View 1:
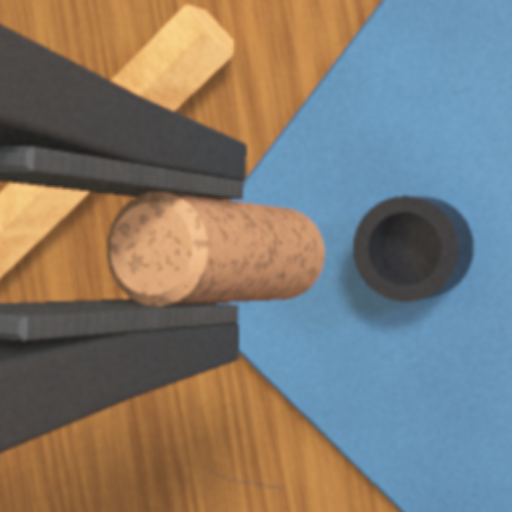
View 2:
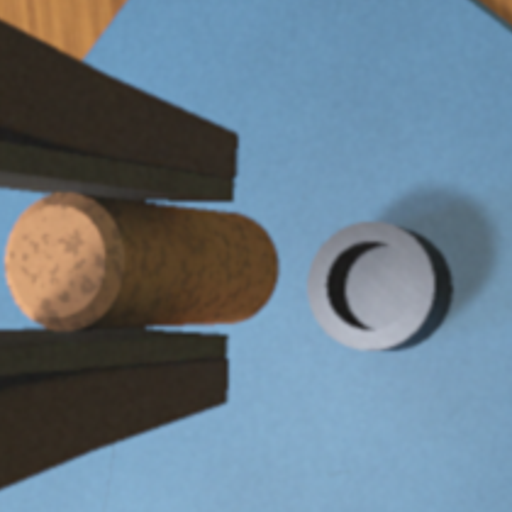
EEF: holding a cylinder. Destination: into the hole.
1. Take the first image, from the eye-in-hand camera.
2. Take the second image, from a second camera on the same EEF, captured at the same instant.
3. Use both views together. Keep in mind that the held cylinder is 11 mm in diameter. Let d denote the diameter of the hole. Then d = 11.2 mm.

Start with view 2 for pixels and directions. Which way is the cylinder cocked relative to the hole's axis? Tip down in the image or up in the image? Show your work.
Tip at [230, 268]
30 mm back along its center line: [77, 262]
If it were straight, that would be at [83, 244]
The difference has a component of 18.1 px down in the image
At about 12.47 px/mm, that's 18.1 / 12.47 = 1.5 mm
Its rear end leans asin(1.5 / 30) = 3° that way, so its tip points up in the image
Final answer: Up
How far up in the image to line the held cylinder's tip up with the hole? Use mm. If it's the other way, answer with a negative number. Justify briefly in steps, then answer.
Tip at [230, 268], hole at [369, 285]
Gap along the axis ≈ 44.8 mm
Pushed straight in, it lands at [372, 290]
Its miss has a component of 4.5 px down in the image
Scale that way ≈ 8.04 px/mm
Offset = 4.5 / 8.04 = 0.6 mm
Final answer: +0.6
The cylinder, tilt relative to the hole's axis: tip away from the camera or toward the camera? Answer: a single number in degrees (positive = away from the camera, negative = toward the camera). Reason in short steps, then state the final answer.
If it were straight, the cylinder would be seen about 23° from end-on
It's seen about 24° from end-on
Its rear end leans 24 - 23 = 1° away from the camera, so its tip points toward the camera
Final answer: -1
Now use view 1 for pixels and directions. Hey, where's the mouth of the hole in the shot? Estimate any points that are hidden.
[404, 248]
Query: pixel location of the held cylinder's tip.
[283, 253]
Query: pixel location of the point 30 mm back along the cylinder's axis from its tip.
[166, 249]
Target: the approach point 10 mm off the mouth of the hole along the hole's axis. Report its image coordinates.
[382, 250]
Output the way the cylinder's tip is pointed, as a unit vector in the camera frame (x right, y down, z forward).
[0.53, 0.02, 0.85]
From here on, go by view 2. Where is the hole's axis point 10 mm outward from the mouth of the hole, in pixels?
[342, 281]
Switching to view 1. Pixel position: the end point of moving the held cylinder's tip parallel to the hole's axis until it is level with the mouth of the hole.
[401, 244]
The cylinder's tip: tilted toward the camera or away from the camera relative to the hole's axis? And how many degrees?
Away, 1 deg
